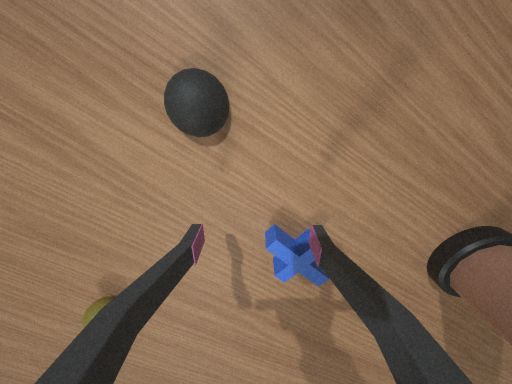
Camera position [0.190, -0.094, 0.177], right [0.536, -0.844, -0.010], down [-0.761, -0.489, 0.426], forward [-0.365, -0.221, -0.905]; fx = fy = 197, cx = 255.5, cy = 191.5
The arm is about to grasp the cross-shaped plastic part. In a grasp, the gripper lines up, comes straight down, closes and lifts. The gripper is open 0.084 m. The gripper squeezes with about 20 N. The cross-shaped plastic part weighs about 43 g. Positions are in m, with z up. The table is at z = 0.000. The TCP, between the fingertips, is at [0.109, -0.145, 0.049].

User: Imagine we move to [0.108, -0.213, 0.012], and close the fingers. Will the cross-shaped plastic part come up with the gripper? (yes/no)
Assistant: no

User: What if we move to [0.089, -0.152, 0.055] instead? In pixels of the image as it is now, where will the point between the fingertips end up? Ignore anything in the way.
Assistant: [251, 258]

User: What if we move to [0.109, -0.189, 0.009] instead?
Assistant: [293, 228]
